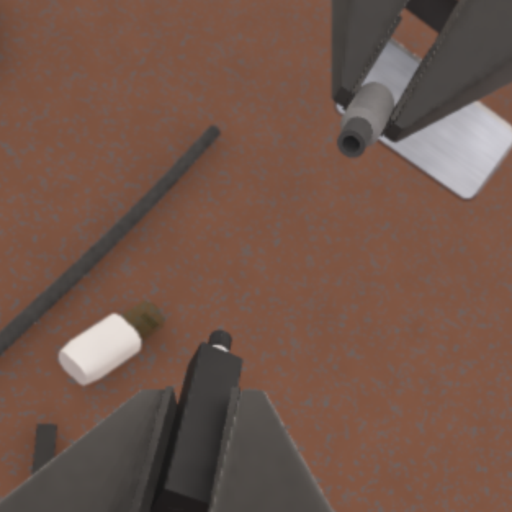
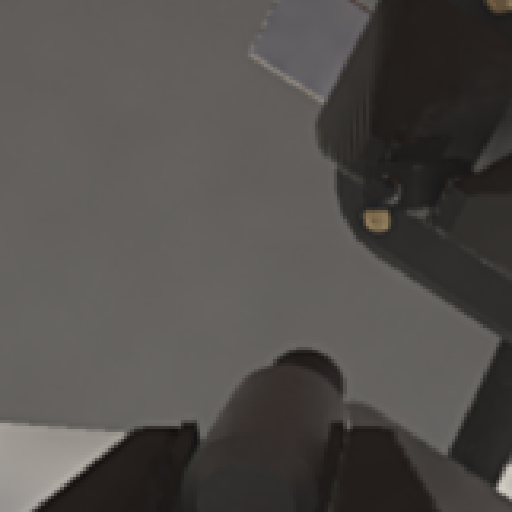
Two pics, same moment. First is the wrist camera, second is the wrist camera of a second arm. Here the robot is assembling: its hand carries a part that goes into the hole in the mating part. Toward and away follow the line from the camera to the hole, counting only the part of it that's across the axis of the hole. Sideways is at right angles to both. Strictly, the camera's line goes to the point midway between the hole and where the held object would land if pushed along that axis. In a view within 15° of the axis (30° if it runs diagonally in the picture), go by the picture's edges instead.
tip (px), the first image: [220, 338]
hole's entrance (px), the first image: [351, 144]
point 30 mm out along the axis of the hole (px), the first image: [311, 215]
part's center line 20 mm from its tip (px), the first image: [200, 430]
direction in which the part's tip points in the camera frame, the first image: [0.00, -0.67, 0.74]
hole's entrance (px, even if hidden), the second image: [306, 385]
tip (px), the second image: [374, 191]
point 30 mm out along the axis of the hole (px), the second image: [355, 284]
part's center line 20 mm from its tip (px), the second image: [421, 182]
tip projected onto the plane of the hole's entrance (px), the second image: [270, 375]
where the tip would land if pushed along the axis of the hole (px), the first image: [338, 139]

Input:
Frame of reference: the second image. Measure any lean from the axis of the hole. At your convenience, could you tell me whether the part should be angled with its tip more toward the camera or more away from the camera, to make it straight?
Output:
Away

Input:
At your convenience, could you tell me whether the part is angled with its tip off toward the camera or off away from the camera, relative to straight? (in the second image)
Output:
Toward

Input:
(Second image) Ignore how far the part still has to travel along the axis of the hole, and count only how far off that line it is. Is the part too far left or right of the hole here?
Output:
left

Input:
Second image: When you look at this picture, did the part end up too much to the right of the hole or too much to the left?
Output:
left

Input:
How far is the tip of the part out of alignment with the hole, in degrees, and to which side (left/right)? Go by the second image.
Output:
14 degrees, left

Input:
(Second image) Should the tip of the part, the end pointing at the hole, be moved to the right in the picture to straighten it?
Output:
Yes

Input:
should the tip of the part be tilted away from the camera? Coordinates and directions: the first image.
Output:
no

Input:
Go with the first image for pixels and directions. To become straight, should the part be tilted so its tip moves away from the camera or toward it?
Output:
It should be tilted so its tip moves toward the camera.
